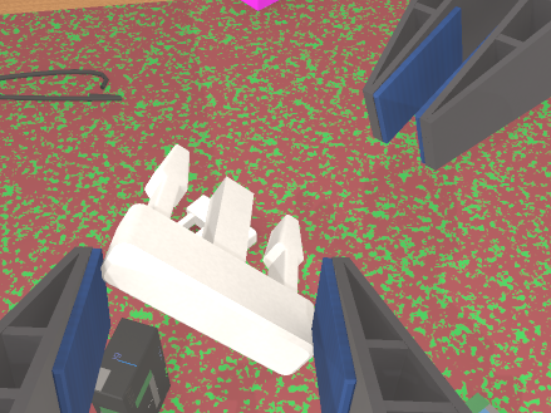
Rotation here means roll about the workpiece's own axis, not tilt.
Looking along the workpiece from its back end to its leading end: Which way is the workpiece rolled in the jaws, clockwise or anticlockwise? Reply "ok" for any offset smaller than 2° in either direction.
Clockwise
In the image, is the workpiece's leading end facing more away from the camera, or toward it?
Away
